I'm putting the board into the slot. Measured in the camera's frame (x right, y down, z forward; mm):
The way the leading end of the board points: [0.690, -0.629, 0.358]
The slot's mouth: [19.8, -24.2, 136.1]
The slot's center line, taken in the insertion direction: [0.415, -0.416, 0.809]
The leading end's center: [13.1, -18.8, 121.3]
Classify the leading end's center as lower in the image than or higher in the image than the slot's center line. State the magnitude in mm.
higher, 2 mm

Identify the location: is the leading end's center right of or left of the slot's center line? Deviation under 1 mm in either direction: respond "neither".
neither

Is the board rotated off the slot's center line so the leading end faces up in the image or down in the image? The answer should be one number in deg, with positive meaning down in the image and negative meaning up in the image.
-23

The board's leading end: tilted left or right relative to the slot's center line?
right
